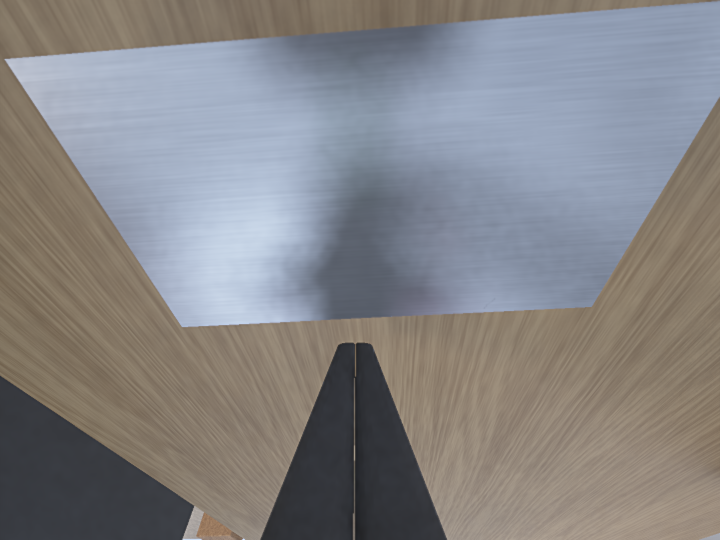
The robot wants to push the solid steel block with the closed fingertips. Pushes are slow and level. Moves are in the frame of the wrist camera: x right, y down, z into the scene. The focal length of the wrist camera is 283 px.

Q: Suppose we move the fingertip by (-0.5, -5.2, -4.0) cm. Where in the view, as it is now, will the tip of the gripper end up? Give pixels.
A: (337, 207)

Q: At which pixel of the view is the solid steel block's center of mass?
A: (375, 184)

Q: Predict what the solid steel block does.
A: It slides, and turns clockwise by about 10° (seen from above).

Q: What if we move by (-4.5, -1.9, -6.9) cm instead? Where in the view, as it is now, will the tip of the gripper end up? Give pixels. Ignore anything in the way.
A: (115, 346)

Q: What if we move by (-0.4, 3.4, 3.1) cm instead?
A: (348, 393)

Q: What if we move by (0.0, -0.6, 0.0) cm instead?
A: (355, 334)

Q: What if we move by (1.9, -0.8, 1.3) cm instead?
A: (393, 323)

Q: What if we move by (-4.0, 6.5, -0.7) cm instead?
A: (257, 511)
